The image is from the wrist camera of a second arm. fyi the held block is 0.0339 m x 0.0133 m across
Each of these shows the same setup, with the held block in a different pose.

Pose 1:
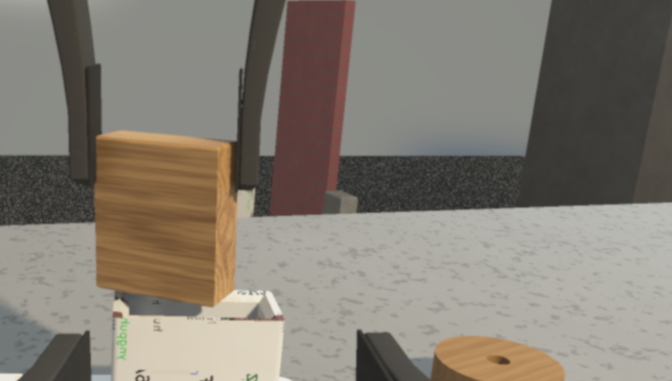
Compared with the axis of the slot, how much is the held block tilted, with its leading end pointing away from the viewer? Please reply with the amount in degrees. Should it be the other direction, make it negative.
0

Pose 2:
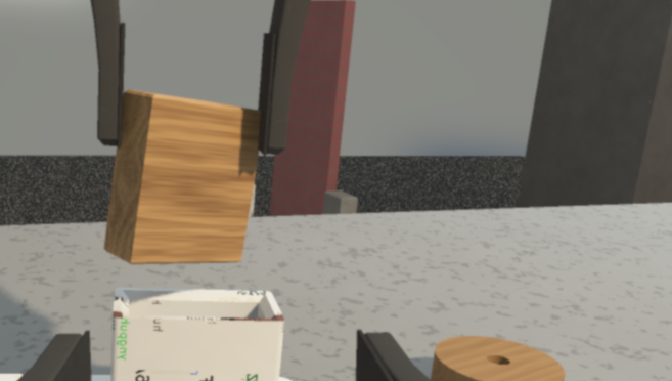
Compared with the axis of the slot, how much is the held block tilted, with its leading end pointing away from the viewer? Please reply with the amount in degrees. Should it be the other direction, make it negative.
-4
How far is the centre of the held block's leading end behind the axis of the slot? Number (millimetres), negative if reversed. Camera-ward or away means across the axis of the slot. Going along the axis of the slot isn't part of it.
-2.3

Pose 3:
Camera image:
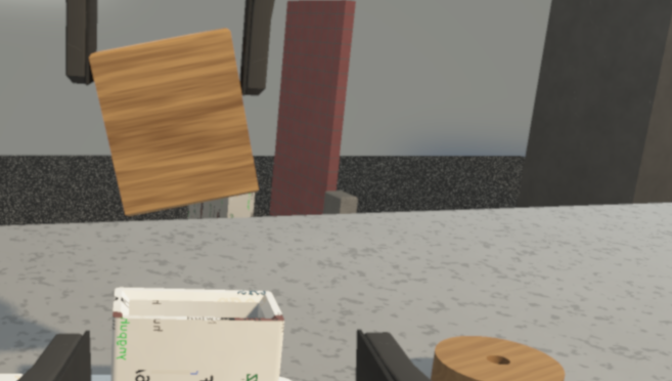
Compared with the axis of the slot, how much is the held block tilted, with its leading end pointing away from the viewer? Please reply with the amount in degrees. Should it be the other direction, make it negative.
1
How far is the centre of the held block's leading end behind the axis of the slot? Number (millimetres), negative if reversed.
2.2

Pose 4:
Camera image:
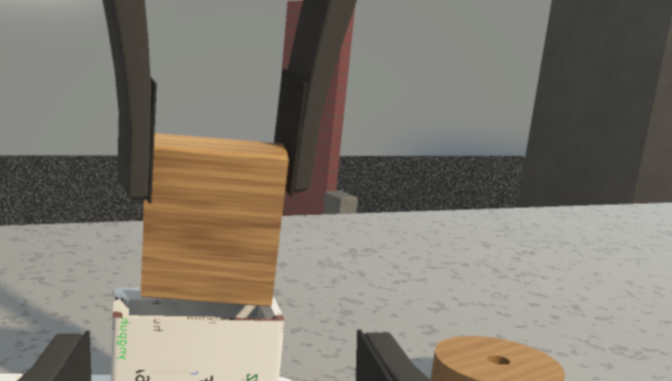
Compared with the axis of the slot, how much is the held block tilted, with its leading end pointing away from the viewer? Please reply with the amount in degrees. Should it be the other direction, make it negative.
6
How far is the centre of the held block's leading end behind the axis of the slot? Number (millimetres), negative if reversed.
0.5

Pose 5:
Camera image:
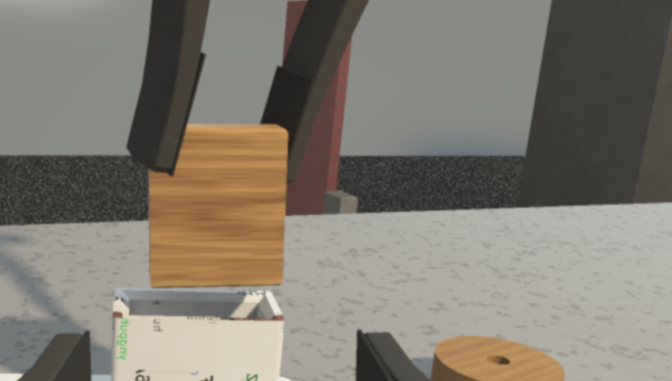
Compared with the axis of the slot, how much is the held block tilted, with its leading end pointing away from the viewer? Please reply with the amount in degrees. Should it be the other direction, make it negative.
-2
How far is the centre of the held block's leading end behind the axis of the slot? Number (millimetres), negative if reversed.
0.2

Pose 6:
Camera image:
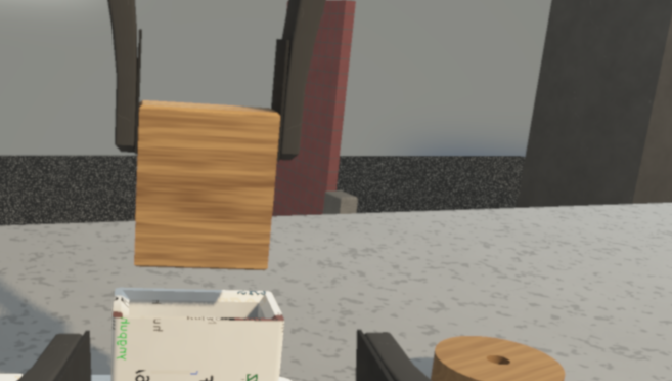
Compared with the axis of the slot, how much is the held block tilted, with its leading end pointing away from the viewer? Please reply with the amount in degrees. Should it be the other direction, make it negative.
0
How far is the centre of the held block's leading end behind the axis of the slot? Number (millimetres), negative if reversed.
0.0

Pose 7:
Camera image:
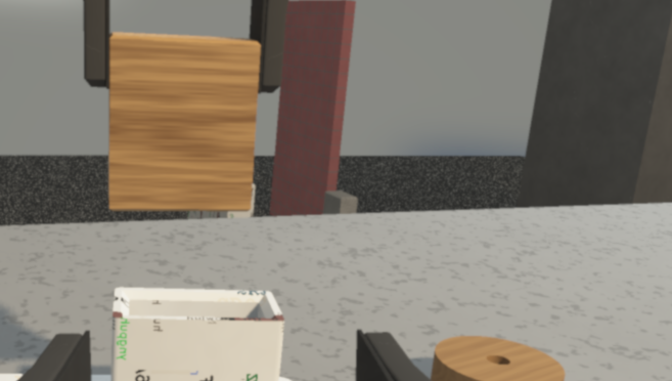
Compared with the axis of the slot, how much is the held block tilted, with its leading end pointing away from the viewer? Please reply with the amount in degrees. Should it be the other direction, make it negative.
2
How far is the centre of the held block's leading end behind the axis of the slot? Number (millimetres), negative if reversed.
-6.0

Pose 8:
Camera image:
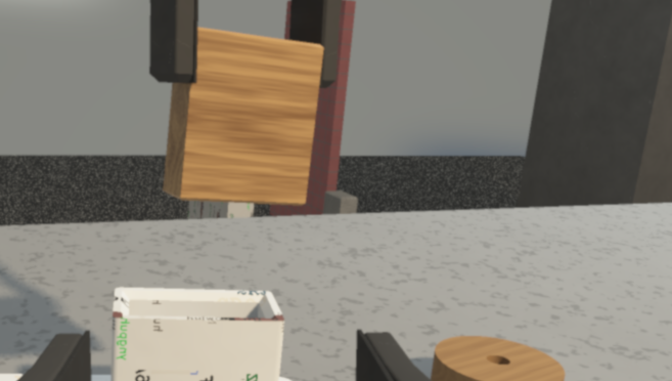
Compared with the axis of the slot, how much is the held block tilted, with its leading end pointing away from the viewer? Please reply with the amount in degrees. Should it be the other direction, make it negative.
-5
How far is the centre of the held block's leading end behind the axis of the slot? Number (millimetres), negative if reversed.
-0.6
